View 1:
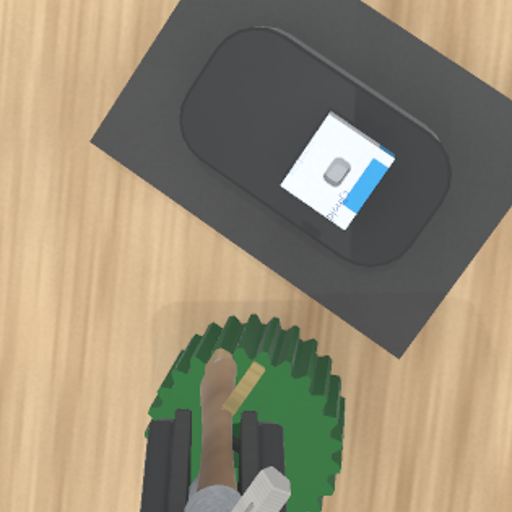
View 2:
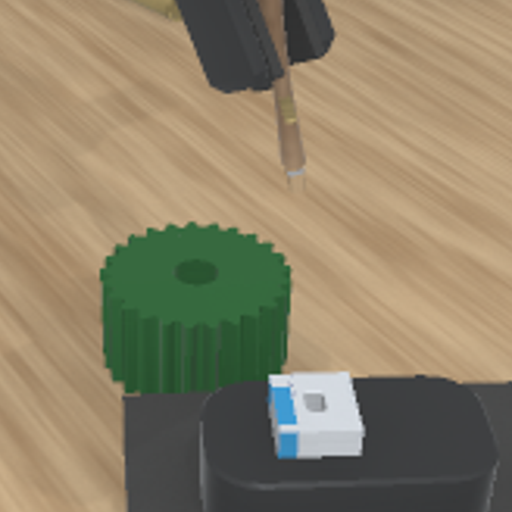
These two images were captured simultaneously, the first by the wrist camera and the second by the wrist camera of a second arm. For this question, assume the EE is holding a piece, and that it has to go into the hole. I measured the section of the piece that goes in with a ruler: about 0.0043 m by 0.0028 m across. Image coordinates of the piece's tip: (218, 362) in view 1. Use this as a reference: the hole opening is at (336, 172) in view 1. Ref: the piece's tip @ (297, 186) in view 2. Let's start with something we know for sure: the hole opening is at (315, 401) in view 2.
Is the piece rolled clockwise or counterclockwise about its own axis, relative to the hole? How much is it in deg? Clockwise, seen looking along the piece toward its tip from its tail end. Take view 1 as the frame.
0.3° counterclockwise
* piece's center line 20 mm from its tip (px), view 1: (216, 439)
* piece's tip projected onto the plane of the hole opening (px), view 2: (289, 293)

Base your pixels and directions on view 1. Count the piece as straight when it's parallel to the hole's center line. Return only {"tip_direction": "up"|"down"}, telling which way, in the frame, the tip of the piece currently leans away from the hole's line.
{"tip_direction": "up"}

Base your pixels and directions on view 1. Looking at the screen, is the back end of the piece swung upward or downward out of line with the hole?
downward

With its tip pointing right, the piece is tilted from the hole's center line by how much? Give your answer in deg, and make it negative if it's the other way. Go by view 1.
-8.8

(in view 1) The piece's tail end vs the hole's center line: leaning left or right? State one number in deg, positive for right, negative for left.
+8.8

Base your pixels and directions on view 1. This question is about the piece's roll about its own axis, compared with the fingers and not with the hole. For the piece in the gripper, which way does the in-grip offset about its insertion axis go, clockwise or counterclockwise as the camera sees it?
clockwise

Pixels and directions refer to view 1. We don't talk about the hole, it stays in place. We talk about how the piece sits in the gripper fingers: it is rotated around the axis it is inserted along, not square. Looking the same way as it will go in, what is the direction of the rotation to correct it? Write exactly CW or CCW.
CCW
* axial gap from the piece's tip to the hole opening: 21.1 mm

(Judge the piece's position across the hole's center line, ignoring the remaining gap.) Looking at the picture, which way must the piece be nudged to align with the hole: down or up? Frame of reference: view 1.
Up

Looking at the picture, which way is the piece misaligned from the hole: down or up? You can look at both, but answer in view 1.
Down
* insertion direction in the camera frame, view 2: [-0.02, 0.77, 0.63]
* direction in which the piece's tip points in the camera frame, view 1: [0.01, -0.18, 0.98]
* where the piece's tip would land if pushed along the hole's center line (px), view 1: (239, 316)

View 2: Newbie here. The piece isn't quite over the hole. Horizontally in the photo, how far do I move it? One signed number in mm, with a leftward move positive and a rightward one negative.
-5.5 mm

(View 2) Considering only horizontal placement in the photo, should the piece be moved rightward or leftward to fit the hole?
It should be moved rightward.
